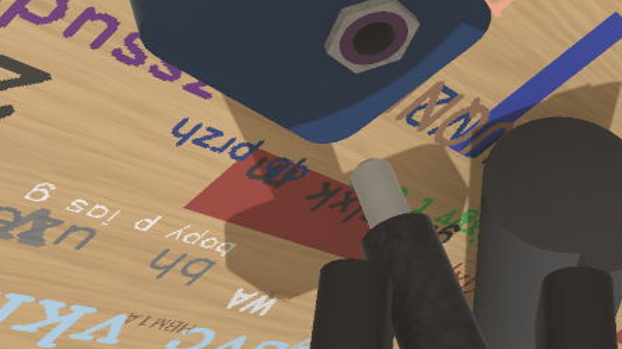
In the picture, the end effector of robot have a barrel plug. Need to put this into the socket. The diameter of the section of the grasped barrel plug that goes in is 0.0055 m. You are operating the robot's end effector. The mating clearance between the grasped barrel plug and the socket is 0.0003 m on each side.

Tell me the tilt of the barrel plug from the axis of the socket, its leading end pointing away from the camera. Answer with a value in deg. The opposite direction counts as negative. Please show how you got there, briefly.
Leading end at (368,167)
20 mm back along its center line: (422,296)
If it were straight, that would be at (422,295)
The difference has a component of 0.7 px away from the camera
At about 3.64 px/mm, that's 0.7 / 3.64 = 0.2 mm
Its tail end leans asin(0.2 / 20) = 1° that way, so its leading end points towards the camera
Answer: -1
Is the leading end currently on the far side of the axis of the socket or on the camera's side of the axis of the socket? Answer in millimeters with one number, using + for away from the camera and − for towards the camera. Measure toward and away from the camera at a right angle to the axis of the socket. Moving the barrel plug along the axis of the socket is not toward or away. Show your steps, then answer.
Leading end at (368,167), socket at (374,38)
Gap along the axis ≈ 14.3 mm
Pushed straight in, it lands at (335,89)
Its miss has a component of 31.1 px away from the camera
Scale that way ≈ 4.85 px/mm
Offset = 31.1 / 4.85 = 6.4 mm
Answer: 6.4
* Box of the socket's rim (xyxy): [352, 21, 395, 55]
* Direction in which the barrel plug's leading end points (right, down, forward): [-0.37, -0.78, 0.50]
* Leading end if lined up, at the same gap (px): (411,117)
